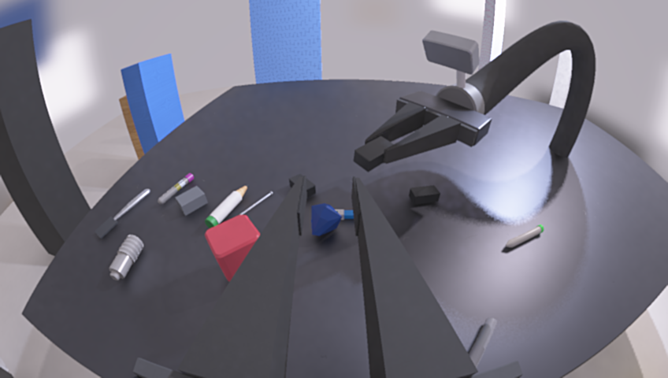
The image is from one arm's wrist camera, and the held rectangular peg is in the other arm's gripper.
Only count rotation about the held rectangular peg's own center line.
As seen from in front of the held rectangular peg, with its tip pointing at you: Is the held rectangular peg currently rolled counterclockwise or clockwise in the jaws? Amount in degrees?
7° clockwise

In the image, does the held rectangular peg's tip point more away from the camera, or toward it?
Toward
